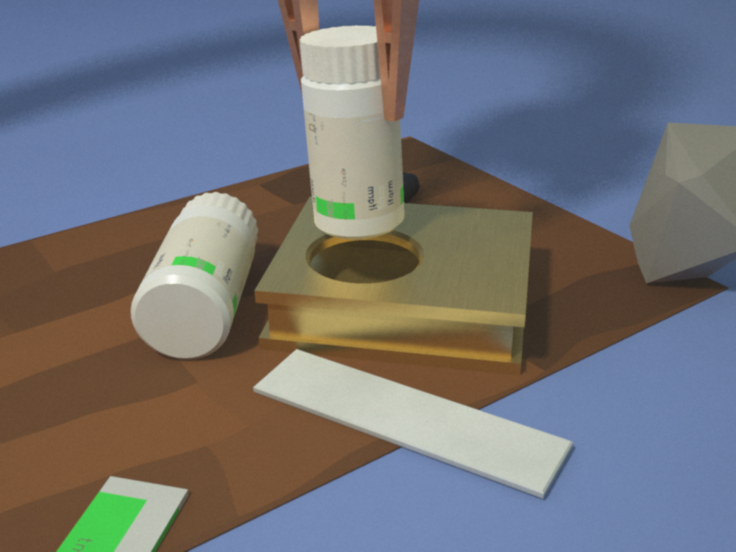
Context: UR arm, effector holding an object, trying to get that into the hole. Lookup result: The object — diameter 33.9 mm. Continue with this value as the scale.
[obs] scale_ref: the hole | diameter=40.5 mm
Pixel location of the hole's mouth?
(364, 253)
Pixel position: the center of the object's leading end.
(359, 222)
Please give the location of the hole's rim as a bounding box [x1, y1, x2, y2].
[309, 228, 420, 281]
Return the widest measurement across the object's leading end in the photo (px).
79
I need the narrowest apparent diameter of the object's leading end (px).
32
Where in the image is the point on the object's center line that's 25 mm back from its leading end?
(355, 159)
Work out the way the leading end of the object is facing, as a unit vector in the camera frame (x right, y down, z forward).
[0.06, 0.89, 0.46]
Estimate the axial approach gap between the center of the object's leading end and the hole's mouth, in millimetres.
5.2
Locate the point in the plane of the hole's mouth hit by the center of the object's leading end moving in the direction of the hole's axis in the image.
(359, 234)
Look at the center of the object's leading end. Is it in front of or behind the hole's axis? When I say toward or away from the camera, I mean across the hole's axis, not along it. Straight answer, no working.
behind
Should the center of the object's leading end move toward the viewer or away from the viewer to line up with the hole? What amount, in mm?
15.4 mm toward
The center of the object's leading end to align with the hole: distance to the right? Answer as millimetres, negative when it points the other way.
1.6
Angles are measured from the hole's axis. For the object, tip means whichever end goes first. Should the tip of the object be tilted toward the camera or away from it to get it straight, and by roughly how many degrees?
Away from the camera, 2°
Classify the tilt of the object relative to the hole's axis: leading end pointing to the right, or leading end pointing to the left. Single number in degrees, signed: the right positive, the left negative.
3
